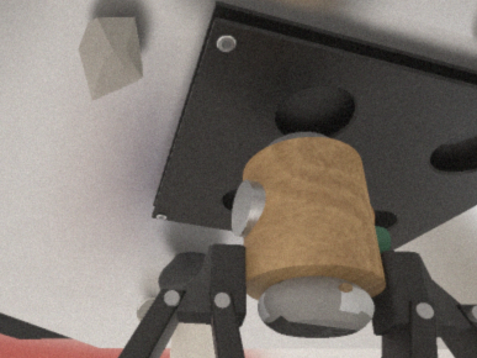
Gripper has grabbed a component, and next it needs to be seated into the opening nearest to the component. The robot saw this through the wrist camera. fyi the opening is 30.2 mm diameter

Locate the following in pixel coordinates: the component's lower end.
(298, 156)
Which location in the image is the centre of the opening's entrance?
(314, 117)
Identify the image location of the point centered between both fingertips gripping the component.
(306, 258)
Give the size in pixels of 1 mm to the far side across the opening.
1.7
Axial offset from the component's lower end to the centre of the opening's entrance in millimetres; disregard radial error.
16.1 mm
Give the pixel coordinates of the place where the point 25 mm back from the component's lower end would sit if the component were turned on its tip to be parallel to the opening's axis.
(303, 212)
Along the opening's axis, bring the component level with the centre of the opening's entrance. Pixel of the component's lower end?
(295, 124)
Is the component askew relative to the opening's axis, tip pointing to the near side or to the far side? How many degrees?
0.0°
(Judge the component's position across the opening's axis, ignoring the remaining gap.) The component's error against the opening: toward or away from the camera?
Away
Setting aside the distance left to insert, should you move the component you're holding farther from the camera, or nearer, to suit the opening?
Nearer
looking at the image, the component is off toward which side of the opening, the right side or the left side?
the left side
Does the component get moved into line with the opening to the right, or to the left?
right
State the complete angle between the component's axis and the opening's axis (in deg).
0.0
